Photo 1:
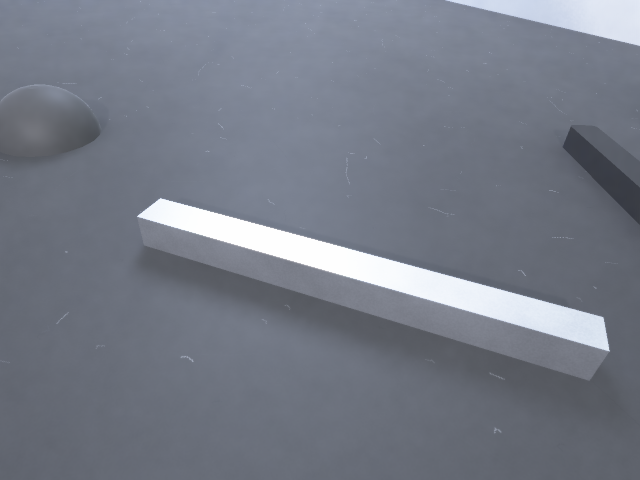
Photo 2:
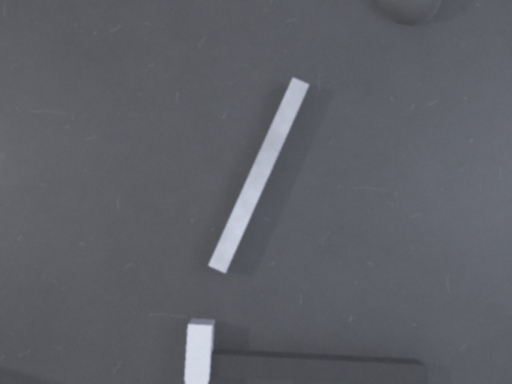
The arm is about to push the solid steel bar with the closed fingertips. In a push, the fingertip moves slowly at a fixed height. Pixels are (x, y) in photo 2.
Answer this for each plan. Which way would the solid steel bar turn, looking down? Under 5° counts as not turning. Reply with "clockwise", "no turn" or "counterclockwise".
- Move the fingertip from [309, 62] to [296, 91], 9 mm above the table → no turn
